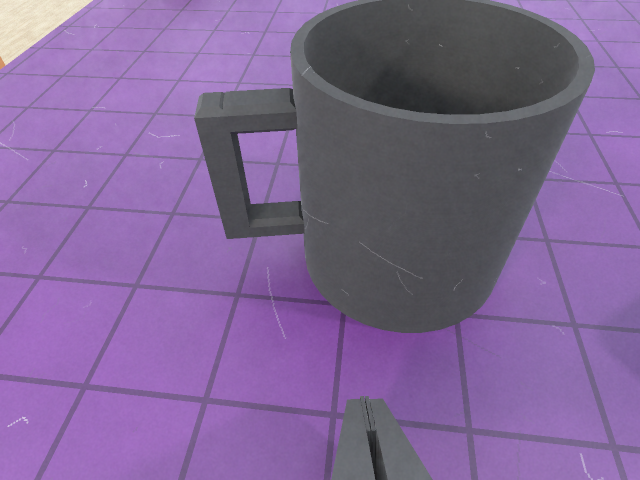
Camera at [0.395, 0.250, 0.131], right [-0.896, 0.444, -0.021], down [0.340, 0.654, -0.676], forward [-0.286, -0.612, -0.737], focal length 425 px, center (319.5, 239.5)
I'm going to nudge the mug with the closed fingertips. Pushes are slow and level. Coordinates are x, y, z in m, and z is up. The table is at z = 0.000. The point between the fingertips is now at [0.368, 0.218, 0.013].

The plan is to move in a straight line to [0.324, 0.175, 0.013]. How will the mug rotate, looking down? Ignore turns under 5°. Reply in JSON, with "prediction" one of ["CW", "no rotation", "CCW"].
{"prediction": "CCW"}
